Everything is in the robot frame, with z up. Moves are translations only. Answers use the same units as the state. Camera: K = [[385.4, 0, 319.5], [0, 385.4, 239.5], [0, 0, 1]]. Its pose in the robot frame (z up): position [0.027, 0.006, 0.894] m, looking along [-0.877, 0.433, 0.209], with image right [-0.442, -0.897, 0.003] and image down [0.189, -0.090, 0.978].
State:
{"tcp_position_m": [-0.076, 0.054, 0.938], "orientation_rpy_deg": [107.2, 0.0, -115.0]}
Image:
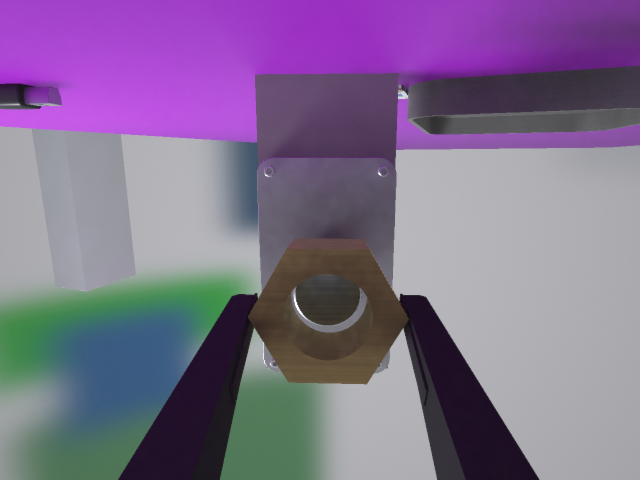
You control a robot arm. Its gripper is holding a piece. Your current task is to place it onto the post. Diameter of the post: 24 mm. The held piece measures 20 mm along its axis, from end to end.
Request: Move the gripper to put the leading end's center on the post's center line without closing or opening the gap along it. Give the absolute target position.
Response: [-0.076, 0.054, 0.939]

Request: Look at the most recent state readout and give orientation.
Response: [107.2, 0.0, -115.0]
